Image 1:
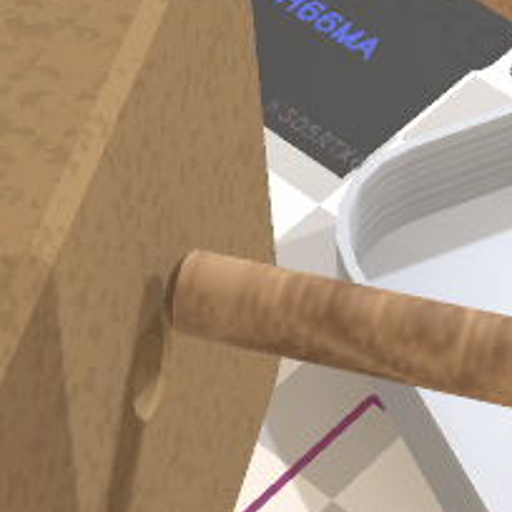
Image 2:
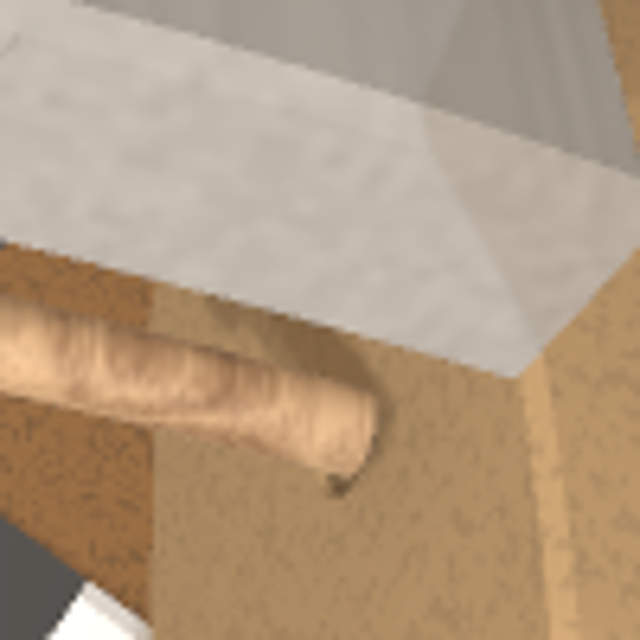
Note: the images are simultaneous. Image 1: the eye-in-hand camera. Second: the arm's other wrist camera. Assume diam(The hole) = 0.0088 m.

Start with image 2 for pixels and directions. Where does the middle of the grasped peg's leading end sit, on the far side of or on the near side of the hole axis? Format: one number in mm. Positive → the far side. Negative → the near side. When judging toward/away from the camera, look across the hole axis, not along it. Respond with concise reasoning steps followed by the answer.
Image 2: tip at (365, 435), hole at (343, 441)
Image 1: tip at (175, 289), hole at (153, 365)
Let g be the gap along the axis, d the offset away from image 2's camera, and s the offset downward in image 2
s ≈ -0.9 mm
In image 2 it looks -1.7 mm out along the axis: 0.9 g + 0.43 d = -1.7
In image 1 it looks -6.5 mm across the axis (down is positive): 0.93 d - 0.37 s = -6.5
Solving: g = 1.6 mm, d = -7.3 mm
Answer: -7.3
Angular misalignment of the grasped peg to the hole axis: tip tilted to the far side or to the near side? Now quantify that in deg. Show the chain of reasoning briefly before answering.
If it were straight, the grasped peg would be seen about 64° from end-on
It's seen about 65° from end-on
Its back end leans 65 - 64 = 1° to the far side, so its tip points to the near side
Answer: Near side, 1 degree
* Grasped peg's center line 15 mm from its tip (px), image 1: (349, 327)
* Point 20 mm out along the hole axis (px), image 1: (381, 409)
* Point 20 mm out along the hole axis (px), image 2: (130, 394)
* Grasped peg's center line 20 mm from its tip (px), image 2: (141, 377)
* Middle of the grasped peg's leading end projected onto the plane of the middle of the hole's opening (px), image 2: (383, 439)
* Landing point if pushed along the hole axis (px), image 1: (155, 285)
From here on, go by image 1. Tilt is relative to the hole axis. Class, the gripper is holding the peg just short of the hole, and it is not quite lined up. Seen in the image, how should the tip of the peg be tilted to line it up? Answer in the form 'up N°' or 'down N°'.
down 2°
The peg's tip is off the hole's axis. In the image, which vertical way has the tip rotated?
Up
